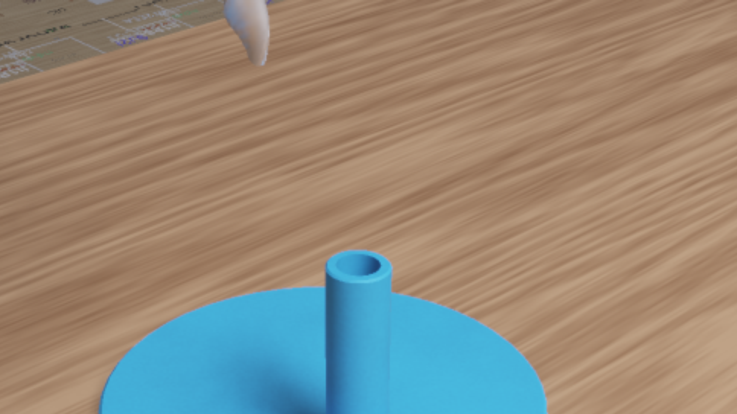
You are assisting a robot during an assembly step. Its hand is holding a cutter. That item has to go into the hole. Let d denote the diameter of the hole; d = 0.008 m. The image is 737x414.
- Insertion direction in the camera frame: [-0.06, 0.82, 0.56]
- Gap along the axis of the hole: 34.9 mm
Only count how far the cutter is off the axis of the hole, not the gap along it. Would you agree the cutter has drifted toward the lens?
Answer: No
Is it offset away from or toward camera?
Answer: Away
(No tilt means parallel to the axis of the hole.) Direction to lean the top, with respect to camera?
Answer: Away from the camera.
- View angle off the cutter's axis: 52°
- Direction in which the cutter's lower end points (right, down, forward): [0.09, 0.60, 0.80]
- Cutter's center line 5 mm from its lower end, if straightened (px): [255, 24]
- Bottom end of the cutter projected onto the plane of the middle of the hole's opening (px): [262, 237]
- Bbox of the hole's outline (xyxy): [335, 254, 381, 276]
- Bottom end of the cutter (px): [256, 53]
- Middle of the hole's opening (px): [358, 264]
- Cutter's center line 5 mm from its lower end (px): [250, 29]
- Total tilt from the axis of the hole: 21°
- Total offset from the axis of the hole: 19.8 mm
